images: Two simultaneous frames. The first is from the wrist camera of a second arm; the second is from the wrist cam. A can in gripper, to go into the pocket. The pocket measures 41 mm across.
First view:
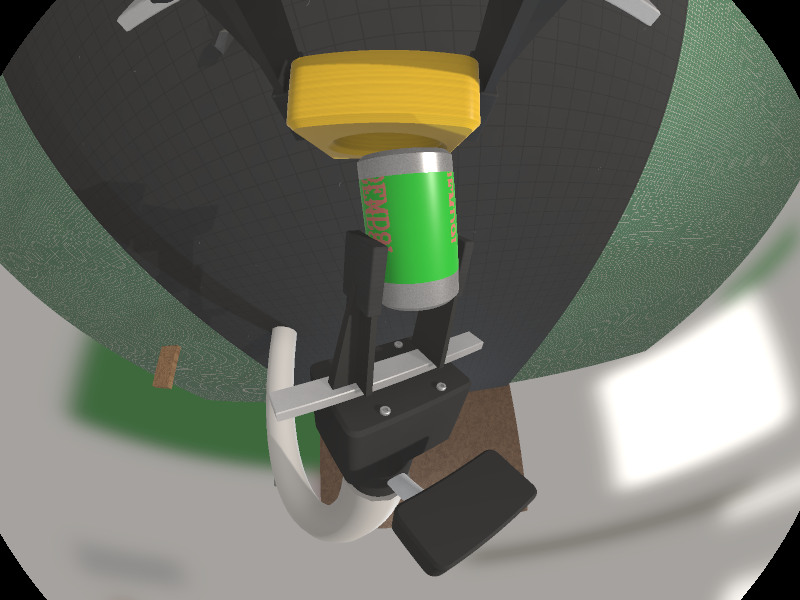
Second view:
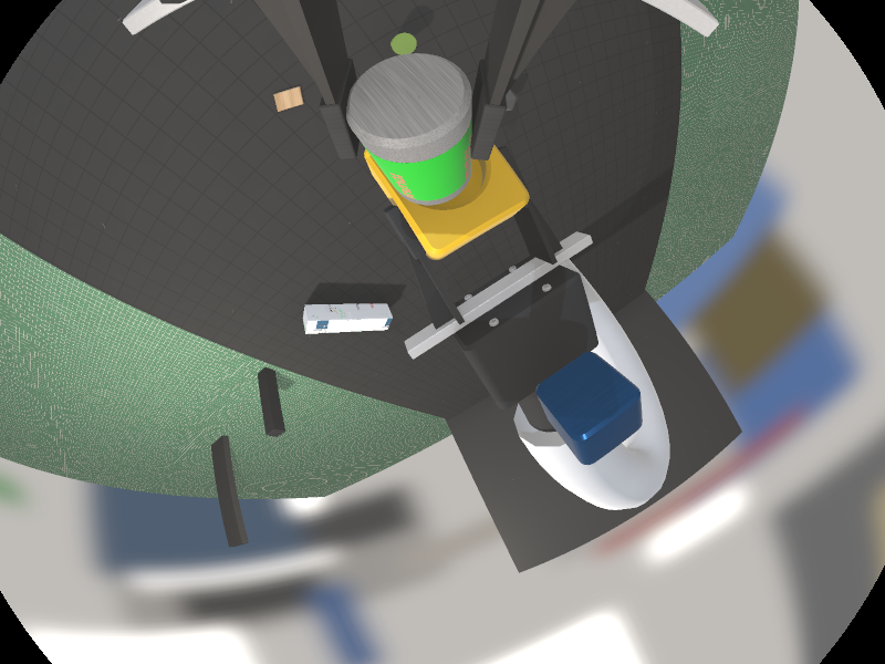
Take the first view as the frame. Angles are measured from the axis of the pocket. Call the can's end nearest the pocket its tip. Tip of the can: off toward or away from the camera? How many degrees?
Toward, 5°

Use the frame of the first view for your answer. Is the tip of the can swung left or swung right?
It's swung left.

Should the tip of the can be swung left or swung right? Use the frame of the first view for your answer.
It should be swung right.

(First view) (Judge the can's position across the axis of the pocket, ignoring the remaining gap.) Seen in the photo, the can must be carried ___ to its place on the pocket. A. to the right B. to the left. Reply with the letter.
B

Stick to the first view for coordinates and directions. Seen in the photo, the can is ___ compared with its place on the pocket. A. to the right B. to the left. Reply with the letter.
A

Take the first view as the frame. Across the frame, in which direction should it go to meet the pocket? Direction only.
left
